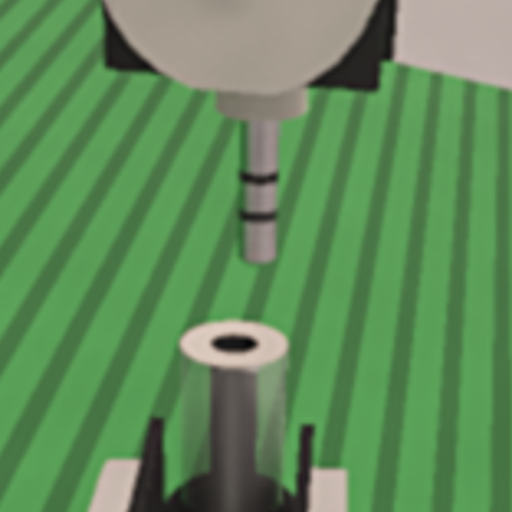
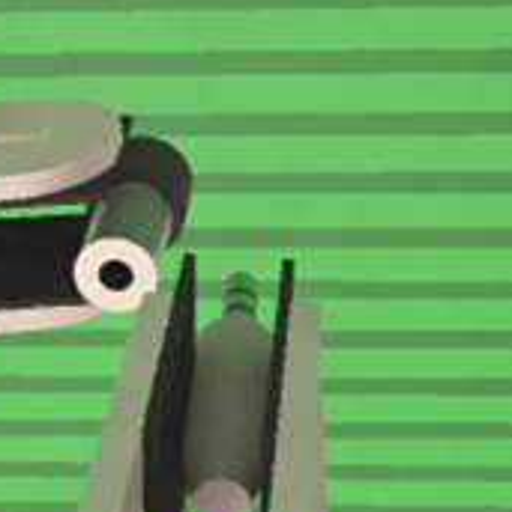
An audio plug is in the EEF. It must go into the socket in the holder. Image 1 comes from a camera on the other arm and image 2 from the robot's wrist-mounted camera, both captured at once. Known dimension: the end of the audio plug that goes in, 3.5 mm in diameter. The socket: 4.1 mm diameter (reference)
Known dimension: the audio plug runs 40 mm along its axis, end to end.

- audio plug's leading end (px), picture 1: (256, 261)
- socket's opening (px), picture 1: (234, 344)
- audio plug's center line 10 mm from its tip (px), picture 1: (259, 153)
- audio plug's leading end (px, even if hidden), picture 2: (242, 283)
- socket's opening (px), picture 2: (115, 275)
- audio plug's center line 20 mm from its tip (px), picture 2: (232, 381)
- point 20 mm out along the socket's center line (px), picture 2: (86, 370)
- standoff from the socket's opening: 2 mm
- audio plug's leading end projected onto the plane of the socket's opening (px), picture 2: (243, 275)
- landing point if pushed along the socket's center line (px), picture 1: (256, 280)
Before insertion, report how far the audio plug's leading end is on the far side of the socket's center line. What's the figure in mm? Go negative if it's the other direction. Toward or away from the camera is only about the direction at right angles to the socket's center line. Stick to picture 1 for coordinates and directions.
+14
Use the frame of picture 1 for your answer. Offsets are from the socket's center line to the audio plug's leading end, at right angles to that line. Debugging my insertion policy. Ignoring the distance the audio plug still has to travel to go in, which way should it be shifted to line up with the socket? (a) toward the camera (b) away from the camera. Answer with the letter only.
a
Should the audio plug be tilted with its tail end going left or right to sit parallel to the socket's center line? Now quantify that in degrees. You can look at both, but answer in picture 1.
0 degrees
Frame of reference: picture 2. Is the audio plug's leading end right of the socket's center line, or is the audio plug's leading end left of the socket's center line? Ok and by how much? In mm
13 mm right
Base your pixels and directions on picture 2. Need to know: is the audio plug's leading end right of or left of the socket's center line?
right
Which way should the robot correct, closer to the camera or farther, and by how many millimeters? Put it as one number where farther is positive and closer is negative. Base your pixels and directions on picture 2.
+4 mm
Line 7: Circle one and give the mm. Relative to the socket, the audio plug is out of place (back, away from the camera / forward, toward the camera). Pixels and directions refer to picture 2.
Forward, toward the camera, 4 mm
